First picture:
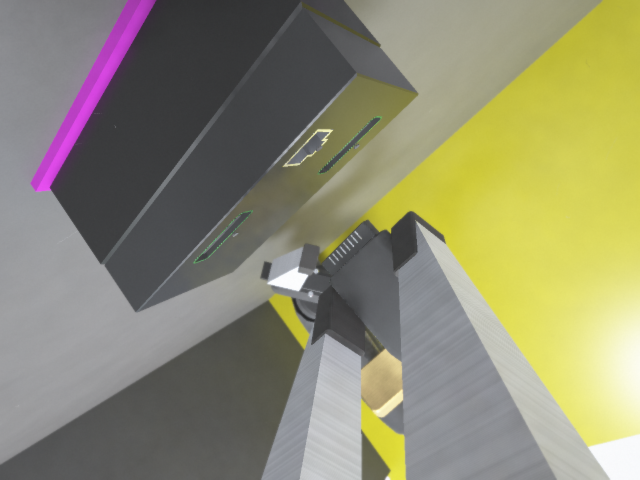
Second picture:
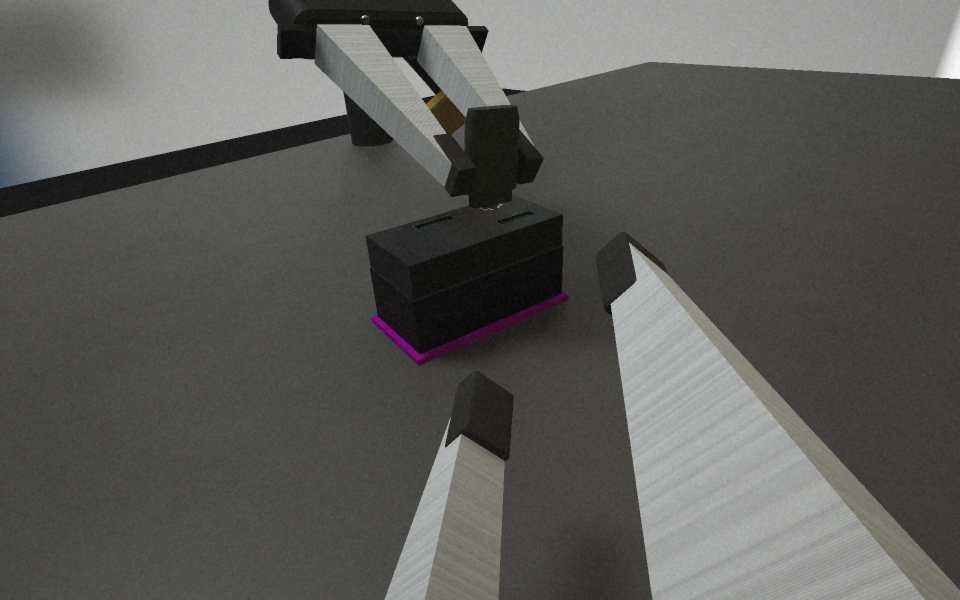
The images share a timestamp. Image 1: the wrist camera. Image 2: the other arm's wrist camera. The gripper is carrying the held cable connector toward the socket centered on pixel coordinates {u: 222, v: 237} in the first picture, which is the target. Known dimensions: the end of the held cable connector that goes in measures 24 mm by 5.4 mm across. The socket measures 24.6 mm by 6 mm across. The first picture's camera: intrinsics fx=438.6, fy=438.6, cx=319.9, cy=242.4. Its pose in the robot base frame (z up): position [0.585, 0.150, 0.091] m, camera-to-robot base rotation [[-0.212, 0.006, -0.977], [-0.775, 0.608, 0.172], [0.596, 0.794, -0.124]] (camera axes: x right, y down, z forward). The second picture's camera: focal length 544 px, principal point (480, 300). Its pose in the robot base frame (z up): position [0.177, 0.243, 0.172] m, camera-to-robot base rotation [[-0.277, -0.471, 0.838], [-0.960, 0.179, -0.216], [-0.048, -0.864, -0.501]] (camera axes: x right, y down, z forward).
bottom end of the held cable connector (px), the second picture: (490, 203)
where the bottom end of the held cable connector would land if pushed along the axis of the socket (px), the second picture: (492, 239)
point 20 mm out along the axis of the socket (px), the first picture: (261, 292)
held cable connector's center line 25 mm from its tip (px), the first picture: (390, 295)
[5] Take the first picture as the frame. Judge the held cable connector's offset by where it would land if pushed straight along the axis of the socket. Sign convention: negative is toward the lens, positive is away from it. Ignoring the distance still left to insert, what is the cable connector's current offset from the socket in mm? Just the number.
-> 29.4
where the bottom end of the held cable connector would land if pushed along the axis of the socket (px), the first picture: (311, 199)
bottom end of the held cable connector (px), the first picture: (343, 241)
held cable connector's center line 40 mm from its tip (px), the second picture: (492, 121)
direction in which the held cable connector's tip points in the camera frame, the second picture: [-0.02, 0.89, 0.46]
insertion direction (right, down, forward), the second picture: [0.05, 0.86, 0.50]
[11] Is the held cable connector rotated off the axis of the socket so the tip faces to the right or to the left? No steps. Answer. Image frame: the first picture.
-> left
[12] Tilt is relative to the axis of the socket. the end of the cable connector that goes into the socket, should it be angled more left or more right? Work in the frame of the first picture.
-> right
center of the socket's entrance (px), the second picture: (434, 222)
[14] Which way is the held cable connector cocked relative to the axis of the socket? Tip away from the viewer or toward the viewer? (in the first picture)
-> away
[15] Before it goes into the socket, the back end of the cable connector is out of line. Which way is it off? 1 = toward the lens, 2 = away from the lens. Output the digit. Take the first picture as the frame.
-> 1
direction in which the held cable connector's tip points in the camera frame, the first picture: [-0.65, -0.75, 0.17]
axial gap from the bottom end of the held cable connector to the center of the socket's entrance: 0.0197 m
